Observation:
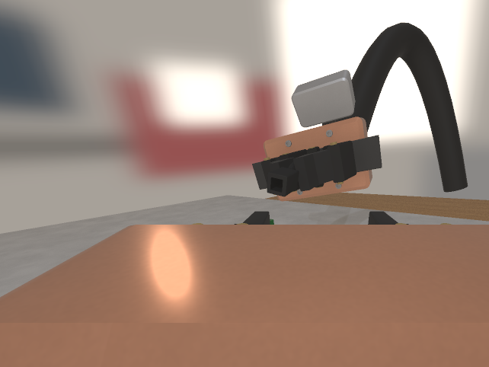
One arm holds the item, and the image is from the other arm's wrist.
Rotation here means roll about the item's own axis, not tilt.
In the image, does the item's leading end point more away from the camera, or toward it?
toward
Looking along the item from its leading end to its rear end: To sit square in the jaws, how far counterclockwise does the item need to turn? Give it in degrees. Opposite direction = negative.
+21.6
